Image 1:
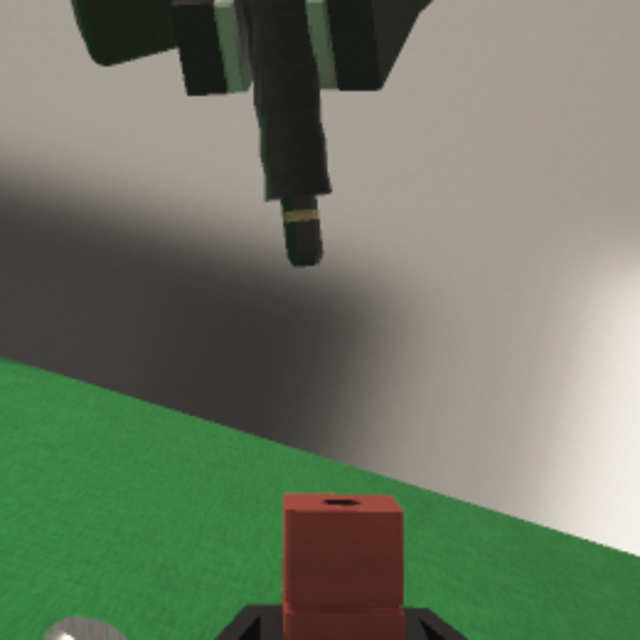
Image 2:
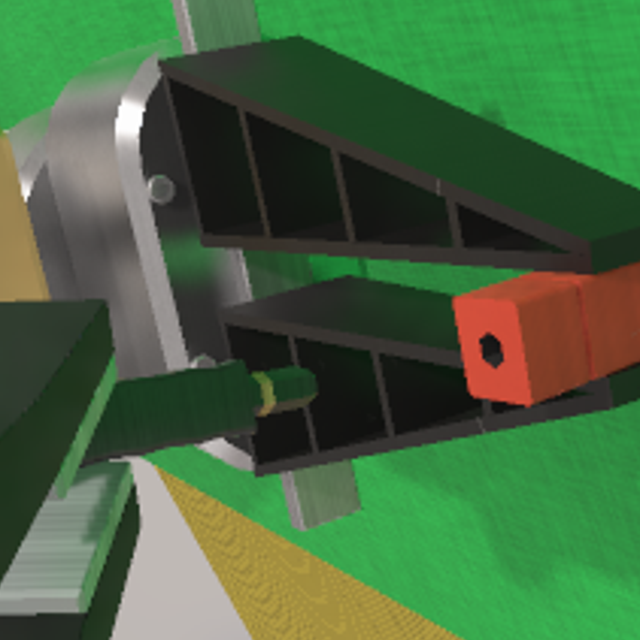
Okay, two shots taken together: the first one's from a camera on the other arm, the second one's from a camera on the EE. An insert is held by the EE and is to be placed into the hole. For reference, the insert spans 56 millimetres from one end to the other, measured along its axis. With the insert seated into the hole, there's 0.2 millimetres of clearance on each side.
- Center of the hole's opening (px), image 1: [340, 502]
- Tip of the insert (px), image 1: [306, 266]
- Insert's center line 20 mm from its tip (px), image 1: [285, 89]
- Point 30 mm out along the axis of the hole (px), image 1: [340, 215]
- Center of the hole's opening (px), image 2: [491, 350]
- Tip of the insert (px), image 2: [310, 384]
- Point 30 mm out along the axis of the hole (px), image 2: [260, 433]
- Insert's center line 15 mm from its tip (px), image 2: [168, 410]
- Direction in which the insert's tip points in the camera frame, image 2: [0.83, -0.18, 0.53]
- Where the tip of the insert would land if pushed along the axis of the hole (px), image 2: [498, 320]
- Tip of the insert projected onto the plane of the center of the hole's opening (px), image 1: [305, 498]

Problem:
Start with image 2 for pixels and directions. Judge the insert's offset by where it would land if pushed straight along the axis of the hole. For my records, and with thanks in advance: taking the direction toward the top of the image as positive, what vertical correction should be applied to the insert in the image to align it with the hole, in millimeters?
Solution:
-2.9 mm

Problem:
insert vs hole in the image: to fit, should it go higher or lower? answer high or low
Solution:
low

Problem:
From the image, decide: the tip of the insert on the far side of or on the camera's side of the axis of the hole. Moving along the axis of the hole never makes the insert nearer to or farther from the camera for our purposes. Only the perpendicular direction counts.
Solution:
Camera's side

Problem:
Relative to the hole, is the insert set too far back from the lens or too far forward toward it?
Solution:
Too far forward toward the lens, 3.0 mm.

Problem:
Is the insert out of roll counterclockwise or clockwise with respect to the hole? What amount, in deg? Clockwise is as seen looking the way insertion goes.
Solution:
Unclear from this view: probably between 14° clockwise and 19° counterclockwise. A closer look or another angle would help.

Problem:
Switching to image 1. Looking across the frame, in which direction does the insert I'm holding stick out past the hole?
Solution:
To the left.

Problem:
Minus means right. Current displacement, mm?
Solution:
3.8 mm

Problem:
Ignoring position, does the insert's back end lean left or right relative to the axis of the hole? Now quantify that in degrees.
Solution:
7° left

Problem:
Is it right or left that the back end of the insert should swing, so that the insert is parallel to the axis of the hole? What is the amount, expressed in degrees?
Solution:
7° right
